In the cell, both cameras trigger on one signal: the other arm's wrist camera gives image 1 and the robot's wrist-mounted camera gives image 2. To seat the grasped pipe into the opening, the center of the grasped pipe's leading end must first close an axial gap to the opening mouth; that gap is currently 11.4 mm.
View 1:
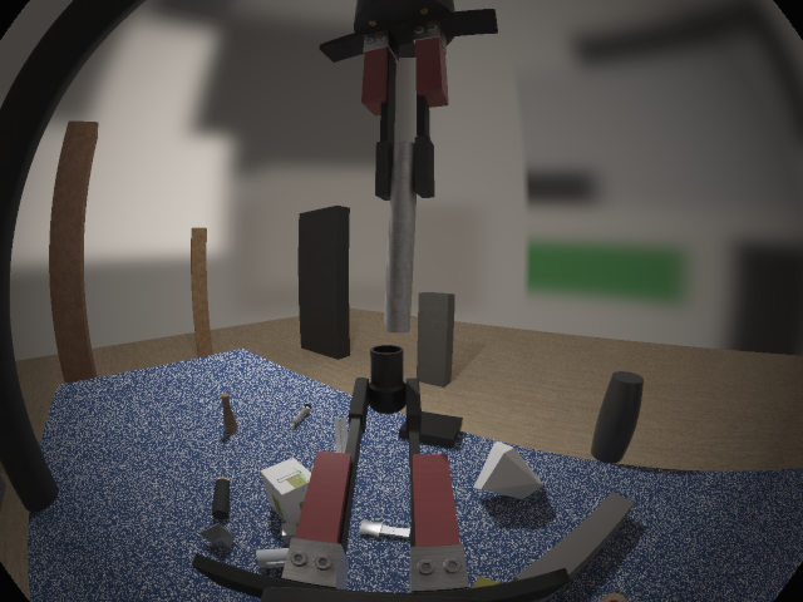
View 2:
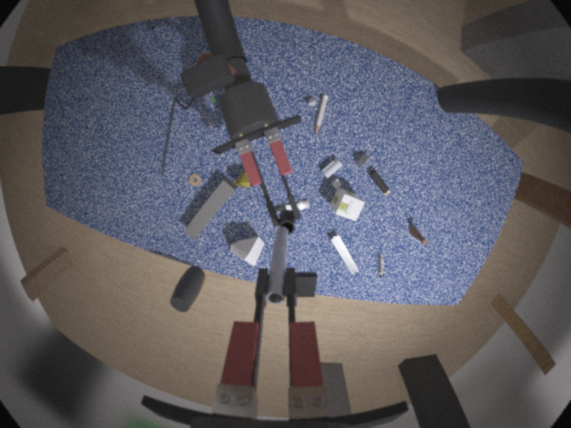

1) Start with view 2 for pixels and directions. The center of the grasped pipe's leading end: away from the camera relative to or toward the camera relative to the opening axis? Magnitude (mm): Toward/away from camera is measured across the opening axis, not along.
away, 0.1 mm
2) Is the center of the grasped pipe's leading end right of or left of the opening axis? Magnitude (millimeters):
left, 5.8 mm
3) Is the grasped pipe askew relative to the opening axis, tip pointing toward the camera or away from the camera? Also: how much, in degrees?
toward, 1.6°
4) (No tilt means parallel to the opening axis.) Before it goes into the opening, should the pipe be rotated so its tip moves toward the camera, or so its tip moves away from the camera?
It should be rotated so its tip moves away from the camera.
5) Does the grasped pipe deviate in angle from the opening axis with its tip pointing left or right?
right
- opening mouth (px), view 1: (386, 349)
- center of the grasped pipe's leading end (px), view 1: (396, 330)
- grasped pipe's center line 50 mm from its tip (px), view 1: (401, 237)
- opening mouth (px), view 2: (287, 227)
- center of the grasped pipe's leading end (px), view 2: (282, 232)
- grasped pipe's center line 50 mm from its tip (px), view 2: (279, 257)
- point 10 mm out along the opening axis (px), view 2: (287, 231)
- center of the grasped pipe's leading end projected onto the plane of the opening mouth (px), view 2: (282, 228)
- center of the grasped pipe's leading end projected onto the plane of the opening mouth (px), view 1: (396, 350)
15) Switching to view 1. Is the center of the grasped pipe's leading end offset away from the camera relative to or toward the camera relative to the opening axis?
toward
